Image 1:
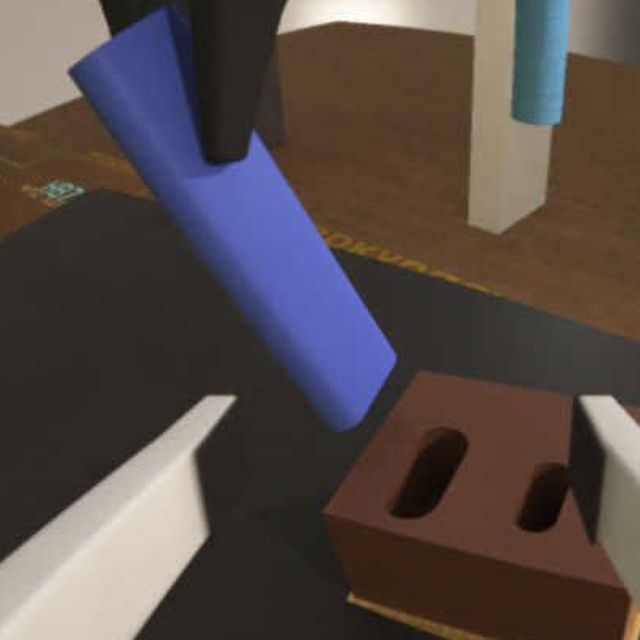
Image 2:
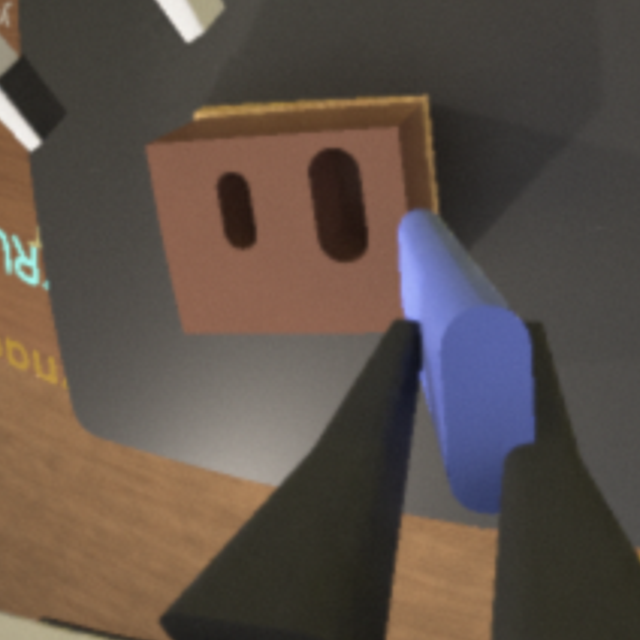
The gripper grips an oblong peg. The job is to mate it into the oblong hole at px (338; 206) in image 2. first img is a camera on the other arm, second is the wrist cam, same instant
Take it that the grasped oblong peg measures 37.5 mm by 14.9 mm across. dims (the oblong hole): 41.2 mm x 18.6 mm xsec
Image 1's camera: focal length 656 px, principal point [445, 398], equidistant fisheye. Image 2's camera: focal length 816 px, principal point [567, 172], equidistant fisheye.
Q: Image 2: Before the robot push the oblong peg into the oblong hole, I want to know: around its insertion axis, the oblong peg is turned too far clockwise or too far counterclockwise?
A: Too far clockwise
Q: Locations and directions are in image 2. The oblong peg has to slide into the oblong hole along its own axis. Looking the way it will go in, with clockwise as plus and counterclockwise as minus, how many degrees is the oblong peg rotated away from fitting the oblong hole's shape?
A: +3°
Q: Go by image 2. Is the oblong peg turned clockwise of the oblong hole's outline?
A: Yes.
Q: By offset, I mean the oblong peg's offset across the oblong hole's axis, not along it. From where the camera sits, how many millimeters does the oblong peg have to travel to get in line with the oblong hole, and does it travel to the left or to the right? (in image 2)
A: 31 mm, to the left
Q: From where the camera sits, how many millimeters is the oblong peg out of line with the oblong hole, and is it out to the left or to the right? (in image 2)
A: 31 mm, to the right
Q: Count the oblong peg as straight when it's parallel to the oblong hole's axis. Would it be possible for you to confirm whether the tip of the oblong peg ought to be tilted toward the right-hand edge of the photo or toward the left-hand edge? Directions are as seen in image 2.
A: It ought to be tilted toward the right-hand edge.
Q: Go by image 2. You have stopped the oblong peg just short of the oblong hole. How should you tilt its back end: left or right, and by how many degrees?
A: Left, 14°
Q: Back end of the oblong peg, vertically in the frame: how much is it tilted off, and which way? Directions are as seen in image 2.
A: 11°, up
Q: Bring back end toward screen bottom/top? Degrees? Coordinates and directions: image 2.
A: Toward screen bottom, 11°
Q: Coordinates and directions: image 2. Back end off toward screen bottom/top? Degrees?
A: Toward screen top, 11°
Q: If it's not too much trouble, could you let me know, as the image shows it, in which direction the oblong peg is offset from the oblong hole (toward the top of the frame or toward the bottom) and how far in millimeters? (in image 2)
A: Toward the bottom of the frame, 16 mm
